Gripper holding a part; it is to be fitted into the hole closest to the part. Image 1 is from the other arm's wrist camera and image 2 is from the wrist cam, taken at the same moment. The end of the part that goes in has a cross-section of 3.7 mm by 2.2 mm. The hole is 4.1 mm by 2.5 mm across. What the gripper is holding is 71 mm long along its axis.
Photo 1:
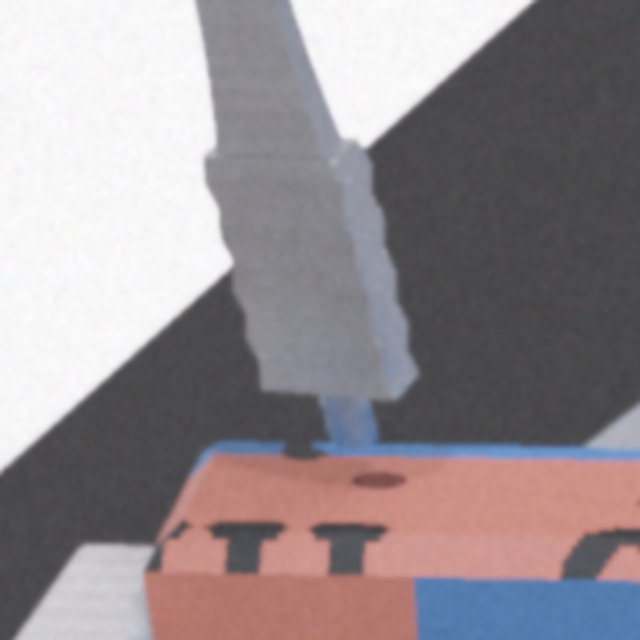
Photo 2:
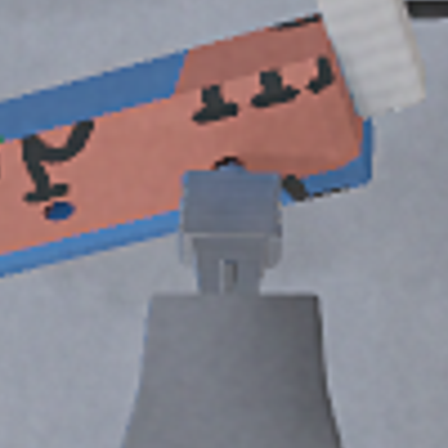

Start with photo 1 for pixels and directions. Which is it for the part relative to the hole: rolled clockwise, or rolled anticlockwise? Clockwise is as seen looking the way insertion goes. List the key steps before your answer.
Across its leading end, its midline runs from (332, 437) to (377, 441)
Matched to the hole, that would run from (329, 442) to (380, 437)
So it's rolled about 19° clockwise
=> Clockwise
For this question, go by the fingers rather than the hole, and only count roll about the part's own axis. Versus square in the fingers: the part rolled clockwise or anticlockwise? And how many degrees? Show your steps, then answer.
Across its leading end, its midline runs from (332, 437) to (377, 441)
Square in the fingers, that would run from (332, 437) to (377, 441)
So it's rolled about 0°
=> 0°
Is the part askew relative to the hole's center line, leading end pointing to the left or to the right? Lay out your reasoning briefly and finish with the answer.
Leading end at (354, 439)
20 mm back along its center line: (287, 177)
If it were straight, that would be at (331, 167)
The difference has a component of 44.9 px to the left
At about 15.72 px/mm, that's 44.9 / 15.72 = 2.9 mm
Its tail end leans asin(2.9 / 20) = 8° that way, so its leading end points to the right
=> Right
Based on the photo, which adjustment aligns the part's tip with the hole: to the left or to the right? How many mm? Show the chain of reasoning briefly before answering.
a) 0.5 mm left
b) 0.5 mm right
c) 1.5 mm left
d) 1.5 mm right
Leading end at (354, 439), hole at (379, 480)
Gap along the axis ≈ 3.8 mm
Pushed straight in, it lands at (358, 486)
Its miss has a component of 21.1 px to the left
Scale that way ≈ 14.03 px/mm
Offset = 21.1 / 14.03 = 1.5 mm
=> d
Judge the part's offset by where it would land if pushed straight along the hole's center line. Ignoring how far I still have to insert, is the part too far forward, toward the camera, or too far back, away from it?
It's too far forward.
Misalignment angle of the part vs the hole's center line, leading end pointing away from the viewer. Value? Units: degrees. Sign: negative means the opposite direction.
2
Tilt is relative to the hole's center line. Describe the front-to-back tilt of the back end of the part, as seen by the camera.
Leaning toward the camera
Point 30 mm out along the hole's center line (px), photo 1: (347, 69)
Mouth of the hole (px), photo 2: (227, 167)
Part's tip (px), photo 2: (231, 172)
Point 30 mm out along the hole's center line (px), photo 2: (193, 302)
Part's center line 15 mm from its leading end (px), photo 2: (230, 223)
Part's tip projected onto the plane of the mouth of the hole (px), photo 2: (235, 157)
